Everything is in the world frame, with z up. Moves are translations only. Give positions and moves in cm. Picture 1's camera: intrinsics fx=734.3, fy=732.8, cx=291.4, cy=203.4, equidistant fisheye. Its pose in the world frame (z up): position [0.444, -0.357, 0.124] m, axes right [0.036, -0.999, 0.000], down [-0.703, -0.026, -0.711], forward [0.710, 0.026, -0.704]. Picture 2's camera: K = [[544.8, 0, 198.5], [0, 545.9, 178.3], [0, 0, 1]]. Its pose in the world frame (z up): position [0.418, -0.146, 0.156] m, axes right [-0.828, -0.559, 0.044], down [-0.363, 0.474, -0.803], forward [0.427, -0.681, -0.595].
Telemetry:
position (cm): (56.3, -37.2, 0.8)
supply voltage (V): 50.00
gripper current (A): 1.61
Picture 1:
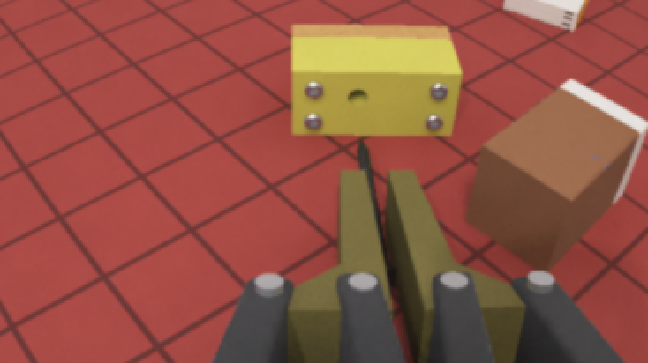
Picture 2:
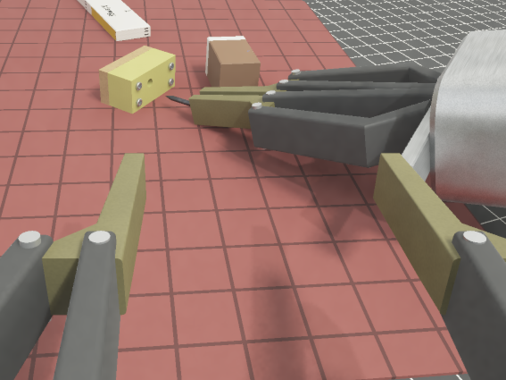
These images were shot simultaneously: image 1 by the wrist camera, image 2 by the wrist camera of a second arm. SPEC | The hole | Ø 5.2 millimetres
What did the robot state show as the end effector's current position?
(56.3, -37.2, 0.8)
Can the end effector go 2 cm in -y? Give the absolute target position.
(56.3, -39.2, 0.8)
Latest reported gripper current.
1.61 A
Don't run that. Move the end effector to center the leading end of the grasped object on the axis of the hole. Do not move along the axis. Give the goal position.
(56.3, -37.2, 1.3)
